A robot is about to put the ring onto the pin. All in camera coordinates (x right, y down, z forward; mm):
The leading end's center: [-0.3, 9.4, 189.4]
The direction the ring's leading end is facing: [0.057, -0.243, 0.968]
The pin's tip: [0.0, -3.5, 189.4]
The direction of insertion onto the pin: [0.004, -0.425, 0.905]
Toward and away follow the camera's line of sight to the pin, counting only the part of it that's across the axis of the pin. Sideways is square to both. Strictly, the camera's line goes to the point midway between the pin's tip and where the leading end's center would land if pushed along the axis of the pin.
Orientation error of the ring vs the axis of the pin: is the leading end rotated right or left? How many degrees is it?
right, 3°
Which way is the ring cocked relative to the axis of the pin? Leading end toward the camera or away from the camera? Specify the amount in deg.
away, 11°
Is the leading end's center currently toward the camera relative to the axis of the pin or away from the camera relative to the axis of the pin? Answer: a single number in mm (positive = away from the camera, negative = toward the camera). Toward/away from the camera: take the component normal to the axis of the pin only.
11.8
